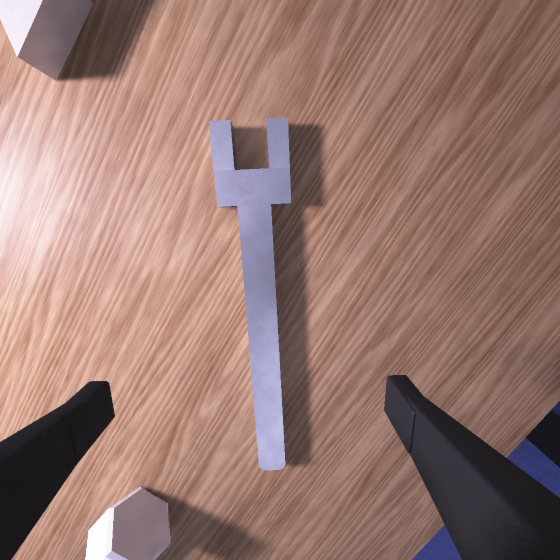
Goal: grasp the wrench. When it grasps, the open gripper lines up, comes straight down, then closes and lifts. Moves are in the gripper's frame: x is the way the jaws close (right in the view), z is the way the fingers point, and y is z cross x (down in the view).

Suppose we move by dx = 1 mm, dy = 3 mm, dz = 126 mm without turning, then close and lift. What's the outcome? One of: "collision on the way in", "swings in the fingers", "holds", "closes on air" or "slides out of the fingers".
holds

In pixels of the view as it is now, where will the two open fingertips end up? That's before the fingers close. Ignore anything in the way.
(202, 301) and (325, 299)

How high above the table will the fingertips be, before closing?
5 mm
